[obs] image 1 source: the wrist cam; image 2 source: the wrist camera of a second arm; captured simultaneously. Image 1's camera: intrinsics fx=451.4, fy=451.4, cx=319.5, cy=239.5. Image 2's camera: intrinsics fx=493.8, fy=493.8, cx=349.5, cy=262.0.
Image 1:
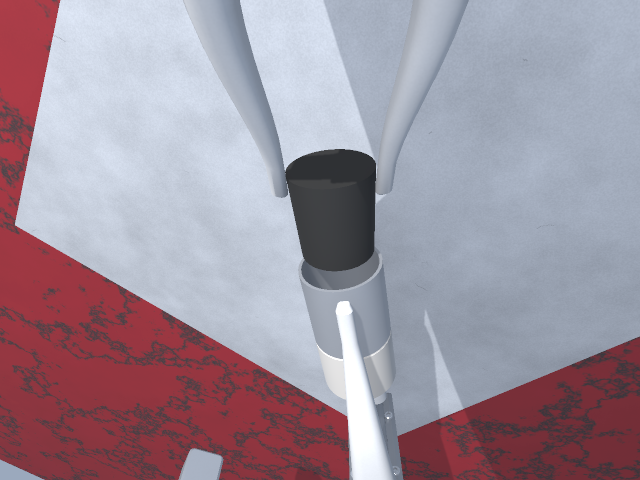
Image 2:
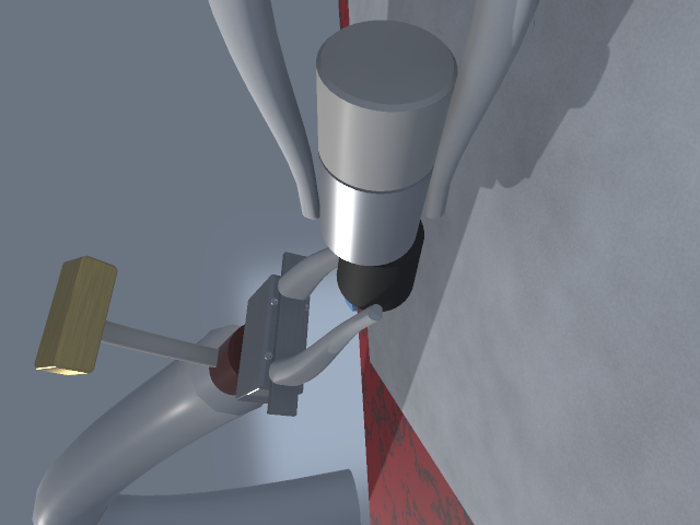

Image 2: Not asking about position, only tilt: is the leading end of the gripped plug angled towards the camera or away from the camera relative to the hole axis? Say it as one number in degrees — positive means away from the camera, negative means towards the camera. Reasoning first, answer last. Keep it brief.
Leading end at (383, 231)
30 mm back along its center line: (376, 268)
If it were straight, that would be at (377, 272)
The difference has a component of 4.3 px away from the camera
At about 2.0 px/mm, that's 4.3 / 2.0 = 2.2 mm
Its back end leans asin(2.2 / 30) = 4° that way, so its leading end points towards the camera
Answer: -4

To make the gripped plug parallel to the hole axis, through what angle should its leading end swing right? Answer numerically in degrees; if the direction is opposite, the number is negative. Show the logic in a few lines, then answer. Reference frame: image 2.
Leading end at (383, 231)
30 mm back along its center line: (376, 268)
If it were straight, that would be at (377, 272)
The difference has a component of 0.8 px left
At about 2.35 px/mm, that's 0.8 / 2.35 = 0.3 mm
Its back end leans asin(0.3 / 30) = 1° that way, so its leading end points right
Answer: -1
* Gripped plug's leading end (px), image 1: (338, 248)
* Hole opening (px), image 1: (339, 263)
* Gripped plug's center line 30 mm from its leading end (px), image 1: (332, 185)
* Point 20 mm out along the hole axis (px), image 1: (332, 223)
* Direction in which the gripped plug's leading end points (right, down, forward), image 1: [0.10, 0.82, 0.56]
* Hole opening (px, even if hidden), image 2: (368, 224)
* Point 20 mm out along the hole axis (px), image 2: (365, 254)
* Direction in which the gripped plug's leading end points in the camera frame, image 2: [0.04, -0.47, -0.88]
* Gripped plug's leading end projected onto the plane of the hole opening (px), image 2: (384, 225)
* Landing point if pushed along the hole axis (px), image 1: (339, 255)
